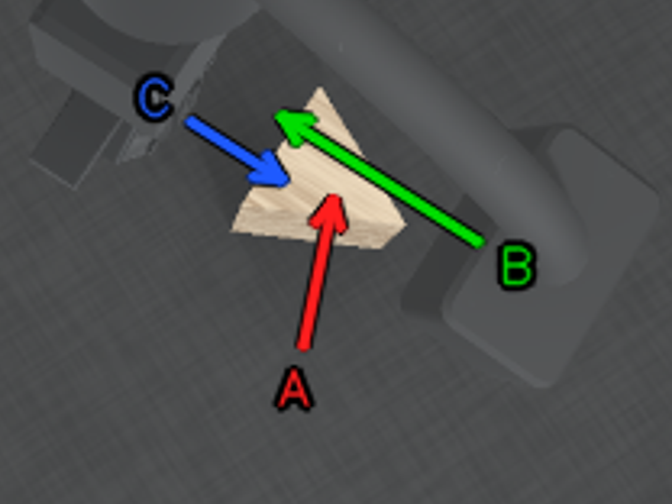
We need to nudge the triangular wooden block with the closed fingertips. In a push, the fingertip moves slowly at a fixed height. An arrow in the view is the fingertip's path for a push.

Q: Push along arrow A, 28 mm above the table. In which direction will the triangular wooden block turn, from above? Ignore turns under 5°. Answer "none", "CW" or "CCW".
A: CCW
